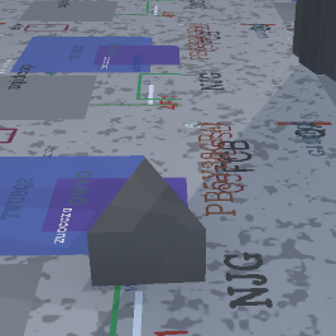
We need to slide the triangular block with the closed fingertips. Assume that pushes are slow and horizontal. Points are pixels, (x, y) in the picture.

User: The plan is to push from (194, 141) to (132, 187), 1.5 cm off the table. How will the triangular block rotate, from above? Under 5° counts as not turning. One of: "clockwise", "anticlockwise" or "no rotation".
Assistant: anticlockwise
